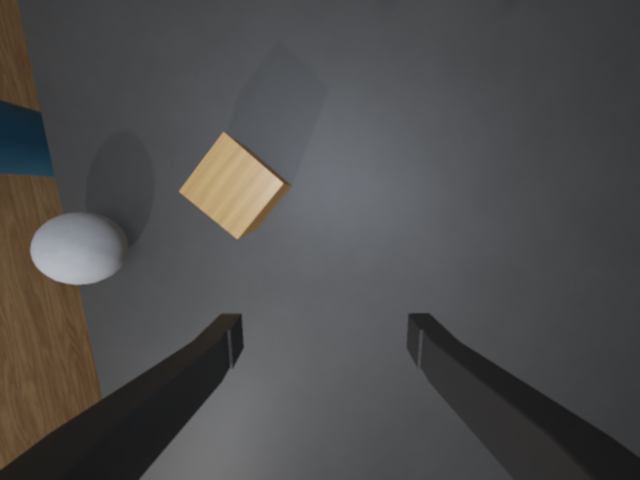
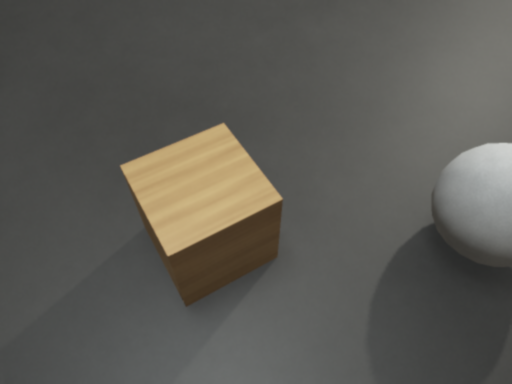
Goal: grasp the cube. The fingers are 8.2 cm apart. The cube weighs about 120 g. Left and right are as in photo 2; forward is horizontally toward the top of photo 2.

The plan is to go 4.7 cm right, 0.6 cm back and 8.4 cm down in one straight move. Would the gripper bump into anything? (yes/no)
no
